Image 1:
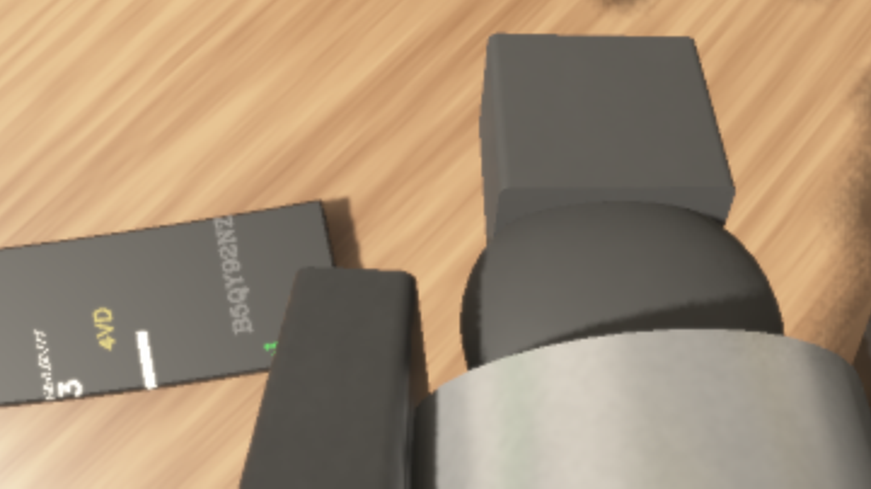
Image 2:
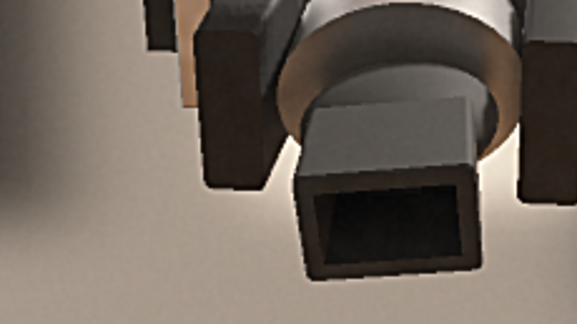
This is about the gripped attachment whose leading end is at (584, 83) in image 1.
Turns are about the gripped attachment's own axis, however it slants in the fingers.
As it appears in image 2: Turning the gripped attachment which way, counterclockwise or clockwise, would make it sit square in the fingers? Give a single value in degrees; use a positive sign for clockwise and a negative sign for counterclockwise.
+6
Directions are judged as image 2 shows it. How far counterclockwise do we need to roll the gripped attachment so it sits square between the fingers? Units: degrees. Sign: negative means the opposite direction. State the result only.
-6
